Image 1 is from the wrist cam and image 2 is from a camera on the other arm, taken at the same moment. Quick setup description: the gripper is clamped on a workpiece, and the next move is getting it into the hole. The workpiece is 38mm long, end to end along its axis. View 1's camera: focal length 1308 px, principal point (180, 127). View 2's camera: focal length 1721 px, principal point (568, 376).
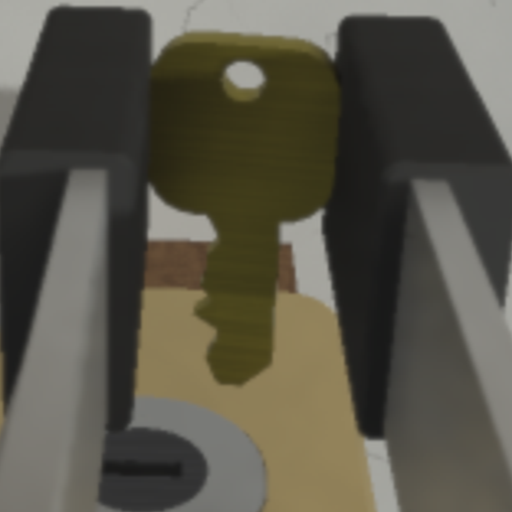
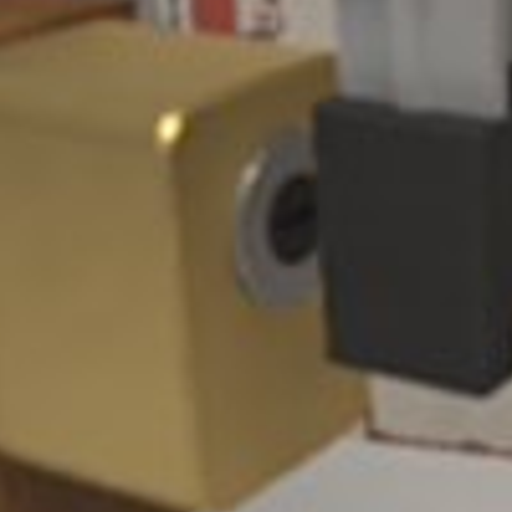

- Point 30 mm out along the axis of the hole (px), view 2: (466, 252)
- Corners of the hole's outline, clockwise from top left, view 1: (101, 459), (182, 462), (182, 477), (99, 475)
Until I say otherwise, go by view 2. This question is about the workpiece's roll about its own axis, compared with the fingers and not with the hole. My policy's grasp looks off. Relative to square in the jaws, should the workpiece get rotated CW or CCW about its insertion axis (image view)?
CCW
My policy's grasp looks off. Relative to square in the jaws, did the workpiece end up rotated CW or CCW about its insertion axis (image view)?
CW
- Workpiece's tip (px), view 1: (230, 378)
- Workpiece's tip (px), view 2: (322, 255)
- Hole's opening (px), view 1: (141, 468)
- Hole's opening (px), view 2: (296, 219)
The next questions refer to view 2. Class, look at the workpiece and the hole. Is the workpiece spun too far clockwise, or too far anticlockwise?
clockwise
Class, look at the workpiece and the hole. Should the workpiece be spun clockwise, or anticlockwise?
anticlockwise
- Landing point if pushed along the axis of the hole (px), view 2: (258, 242)
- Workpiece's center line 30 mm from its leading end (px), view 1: (243, 120)
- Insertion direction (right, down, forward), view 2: [-0.87, -0.20, 0.44]
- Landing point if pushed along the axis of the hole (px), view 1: (225, 466)
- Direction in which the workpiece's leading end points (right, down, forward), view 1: [-0.03, 0.91, 0.40]
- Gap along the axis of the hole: 1.1 cm
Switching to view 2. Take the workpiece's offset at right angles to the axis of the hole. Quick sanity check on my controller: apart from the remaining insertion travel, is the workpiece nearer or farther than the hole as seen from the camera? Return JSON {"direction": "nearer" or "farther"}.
{"direction": "nearer"}
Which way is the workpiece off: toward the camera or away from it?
Toward the camera, 8 mm.
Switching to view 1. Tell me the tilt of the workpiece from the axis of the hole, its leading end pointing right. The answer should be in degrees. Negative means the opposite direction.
0
